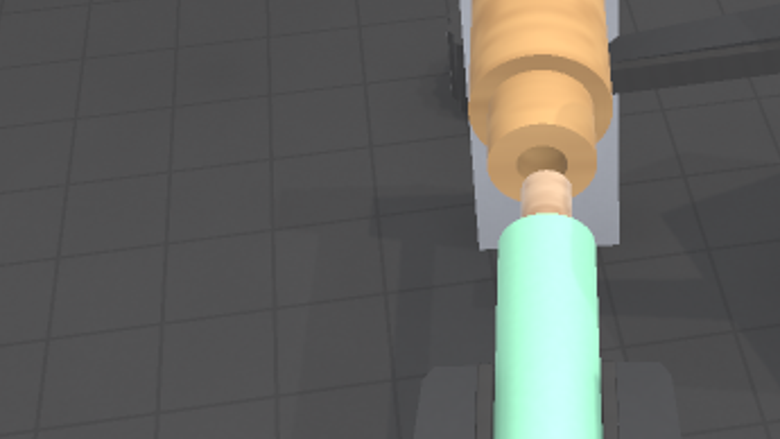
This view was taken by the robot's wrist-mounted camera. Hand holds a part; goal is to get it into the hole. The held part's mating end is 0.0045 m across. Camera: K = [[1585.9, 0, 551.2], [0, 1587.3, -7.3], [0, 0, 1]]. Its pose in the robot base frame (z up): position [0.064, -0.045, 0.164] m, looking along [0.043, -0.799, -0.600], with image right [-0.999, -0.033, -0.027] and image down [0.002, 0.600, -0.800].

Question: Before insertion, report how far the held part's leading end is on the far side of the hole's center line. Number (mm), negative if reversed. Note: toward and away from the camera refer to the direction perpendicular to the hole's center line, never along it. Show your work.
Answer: Leading end at (546, 186), hole at (542, 165)
Gap along the axis ≈ 10.3 mm
Pushed straight in, it lands at (544, 111)
Its miss has a component of 53.7 px to the near side
Scale that way ≈ 7.68 px/mm
Offset = 53.7 / 7.68 = 7.0 mm
Answer: -7.0

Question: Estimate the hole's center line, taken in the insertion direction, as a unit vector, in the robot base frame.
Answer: [0.05, -1.00, 0.00]

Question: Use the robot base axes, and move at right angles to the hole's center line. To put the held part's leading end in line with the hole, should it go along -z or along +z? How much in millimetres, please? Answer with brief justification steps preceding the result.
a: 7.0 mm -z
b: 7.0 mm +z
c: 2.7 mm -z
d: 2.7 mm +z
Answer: Move right ≈ -0.4 mm, along [-1.00, -0.05, -0.01]
Move to the far side ≈ 7.0 mm, along [0.01, 0.00, -1.00]
z: -0.4 × -0.01 + 7.0 × -1.0 = -7.0 mm
Answer: a

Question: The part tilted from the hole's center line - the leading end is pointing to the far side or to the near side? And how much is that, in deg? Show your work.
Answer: If it were straight, the part would be seen about 44° from end-on
It's seen about 47° from end-on
Its back end leans 47 - 44 = 3° to the far side, so its leading end points to the near side
Answer: 3° to the near side

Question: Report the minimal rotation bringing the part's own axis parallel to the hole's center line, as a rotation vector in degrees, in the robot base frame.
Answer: [3, 0, 1]

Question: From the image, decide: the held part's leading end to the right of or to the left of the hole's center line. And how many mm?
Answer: 0.4 mm right

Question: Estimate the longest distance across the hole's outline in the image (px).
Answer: 52

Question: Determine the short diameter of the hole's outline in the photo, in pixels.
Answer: 38

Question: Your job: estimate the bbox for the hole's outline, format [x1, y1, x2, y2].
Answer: [516, 145, 567, 183]

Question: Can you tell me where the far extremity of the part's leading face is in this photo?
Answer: (546, 203)

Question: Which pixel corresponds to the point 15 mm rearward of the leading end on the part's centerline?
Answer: (547, 318)

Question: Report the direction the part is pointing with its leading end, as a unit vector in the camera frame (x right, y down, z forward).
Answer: [-0.01, -0.64, 0.77]
